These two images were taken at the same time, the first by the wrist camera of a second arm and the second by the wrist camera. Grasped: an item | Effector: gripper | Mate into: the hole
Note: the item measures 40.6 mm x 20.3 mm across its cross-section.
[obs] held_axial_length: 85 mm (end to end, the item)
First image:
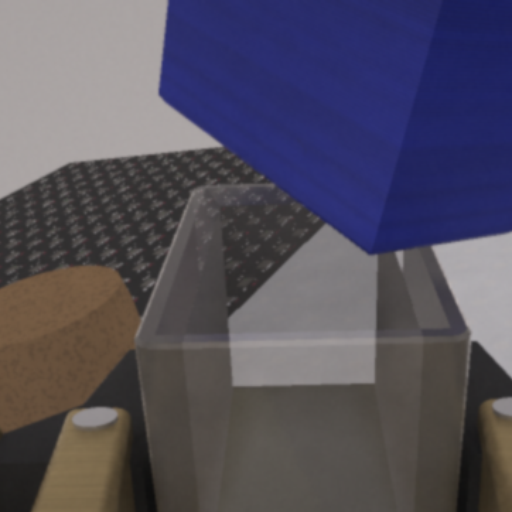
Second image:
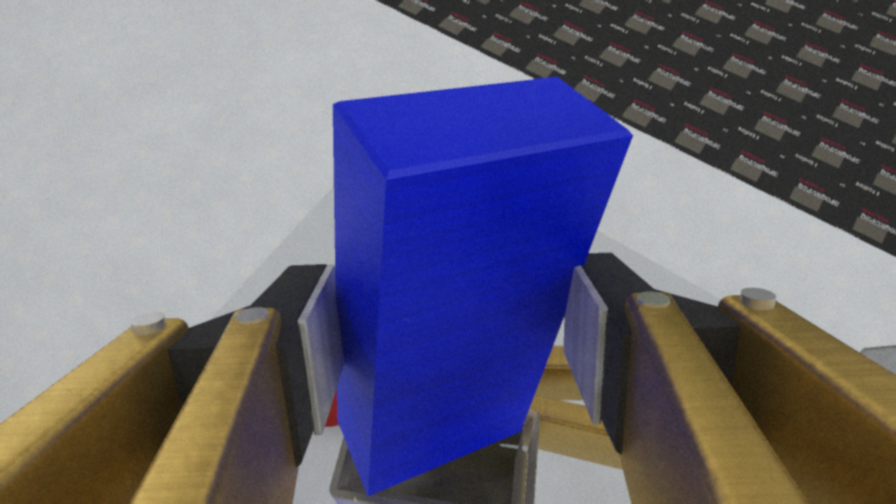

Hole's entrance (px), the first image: (300, 242)
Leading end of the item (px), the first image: (322, 164)
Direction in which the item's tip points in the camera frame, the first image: [-0.20, 0.81, 0.55]
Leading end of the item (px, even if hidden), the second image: (430, 428)
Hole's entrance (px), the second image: (438, 451)
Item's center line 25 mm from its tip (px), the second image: (441, 366)
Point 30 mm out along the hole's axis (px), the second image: (434, 406)
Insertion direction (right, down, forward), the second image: [0.02, 0.60, 0.80]
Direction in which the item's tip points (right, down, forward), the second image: [-0.12, 0.75, 0.65]
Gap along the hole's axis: 8.3 mm
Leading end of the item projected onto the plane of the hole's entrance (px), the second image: (431, 439)
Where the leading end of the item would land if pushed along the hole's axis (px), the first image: (323, 234)
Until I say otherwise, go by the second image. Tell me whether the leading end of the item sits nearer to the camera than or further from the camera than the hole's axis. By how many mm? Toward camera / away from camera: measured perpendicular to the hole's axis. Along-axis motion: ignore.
3.2 mm further
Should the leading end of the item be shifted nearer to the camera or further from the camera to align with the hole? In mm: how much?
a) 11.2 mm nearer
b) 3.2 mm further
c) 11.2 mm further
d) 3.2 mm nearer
d
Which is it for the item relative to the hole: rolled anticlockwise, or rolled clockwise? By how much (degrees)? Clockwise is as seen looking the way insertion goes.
36 deg anticlockwise
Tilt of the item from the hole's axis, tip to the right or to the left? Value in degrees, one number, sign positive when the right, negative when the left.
-9
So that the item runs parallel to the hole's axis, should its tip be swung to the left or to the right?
Right
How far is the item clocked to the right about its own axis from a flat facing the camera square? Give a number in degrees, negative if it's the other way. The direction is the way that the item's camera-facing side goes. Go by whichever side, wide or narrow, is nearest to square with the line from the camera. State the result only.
35
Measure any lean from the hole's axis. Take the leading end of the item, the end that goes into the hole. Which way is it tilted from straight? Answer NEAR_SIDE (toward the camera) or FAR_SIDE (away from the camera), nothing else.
NEAR_SIDE
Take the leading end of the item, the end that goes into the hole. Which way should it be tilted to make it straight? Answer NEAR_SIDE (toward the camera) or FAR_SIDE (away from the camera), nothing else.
FAR_SIDE
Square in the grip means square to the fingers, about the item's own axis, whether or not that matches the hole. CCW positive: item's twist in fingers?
+26°
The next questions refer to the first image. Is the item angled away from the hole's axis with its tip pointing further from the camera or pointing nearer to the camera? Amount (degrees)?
6 deg further
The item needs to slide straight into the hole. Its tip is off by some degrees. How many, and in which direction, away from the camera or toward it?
6 degrees, away from the camera.
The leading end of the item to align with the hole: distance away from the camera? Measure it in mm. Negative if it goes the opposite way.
-2.3
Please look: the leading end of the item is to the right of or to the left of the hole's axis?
Right
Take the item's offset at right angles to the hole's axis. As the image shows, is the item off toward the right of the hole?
Yes
